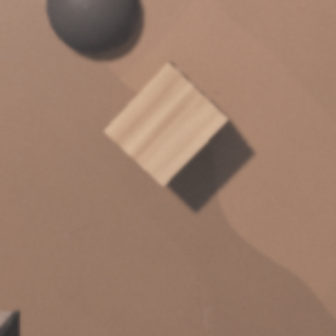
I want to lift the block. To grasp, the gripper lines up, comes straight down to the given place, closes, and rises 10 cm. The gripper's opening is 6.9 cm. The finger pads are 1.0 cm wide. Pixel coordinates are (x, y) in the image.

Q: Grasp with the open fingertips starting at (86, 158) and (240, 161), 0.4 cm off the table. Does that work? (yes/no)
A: no
